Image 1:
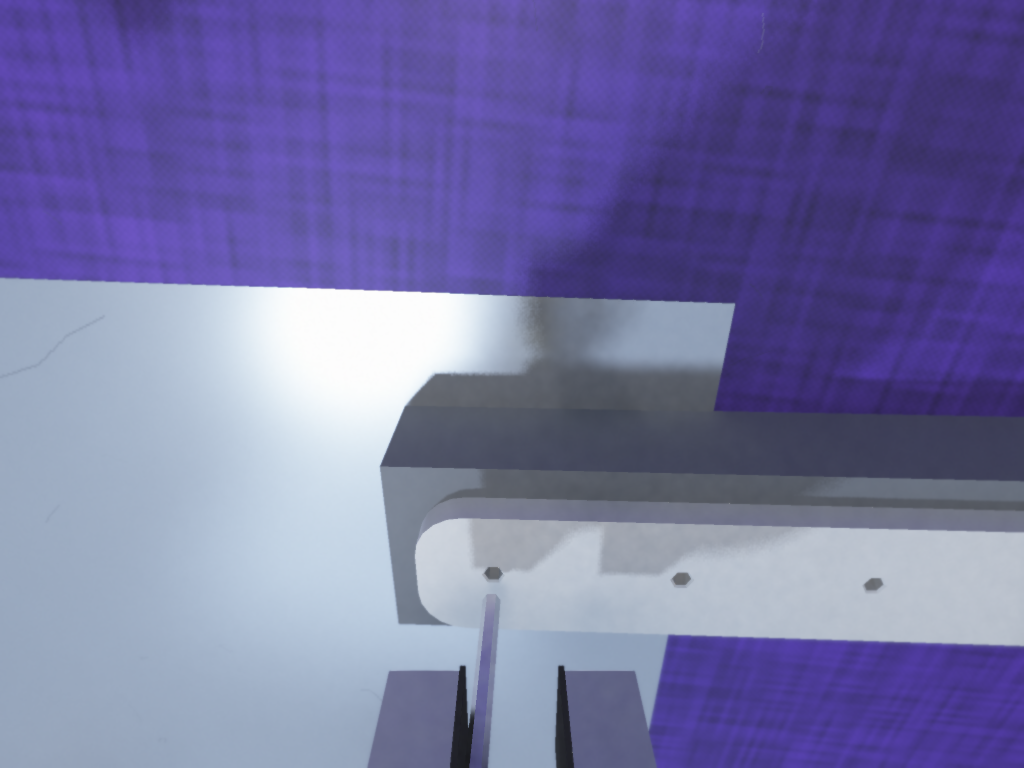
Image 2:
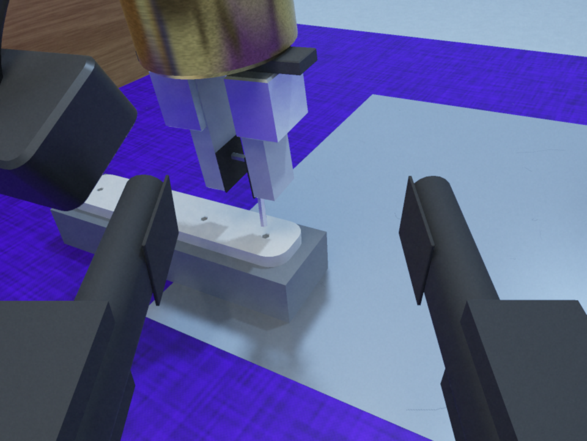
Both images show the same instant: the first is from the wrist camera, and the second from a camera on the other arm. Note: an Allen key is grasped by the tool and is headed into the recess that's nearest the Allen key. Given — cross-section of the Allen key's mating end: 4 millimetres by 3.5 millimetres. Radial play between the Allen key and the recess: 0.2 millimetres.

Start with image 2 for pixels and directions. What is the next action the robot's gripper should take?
It's lined up and straight, so guide it straight in.
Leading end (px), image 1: (491, 598)
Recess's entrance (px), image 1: (493, 574)
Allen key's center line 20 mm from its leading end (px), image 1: (484, 678)
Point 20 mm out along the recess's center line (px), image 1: (487, 646)
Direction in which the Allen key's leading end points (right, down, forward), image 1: [0.04, -0.46, 0.89]
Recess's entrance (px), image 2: (265, 235)
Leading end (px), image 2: (264, 225)
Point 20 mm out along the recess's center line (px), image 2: (261, 206)
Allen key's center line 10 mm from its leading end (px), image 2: (262, 210)
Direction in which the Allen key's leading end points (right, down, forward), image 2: [0.05, 0.81, 0.58]
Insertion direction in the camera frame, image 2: [0.06, 0.81, 0.58]
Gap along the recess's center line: 7.3 mm
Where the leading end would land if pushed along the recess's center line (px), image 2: (265, 235)
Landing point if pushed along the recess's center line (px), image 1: (493, 574)
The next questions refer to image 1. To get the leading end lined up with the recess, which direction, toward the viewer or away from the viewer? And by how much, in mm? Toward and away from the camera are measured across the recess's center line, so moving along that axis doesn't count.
0.0 mm
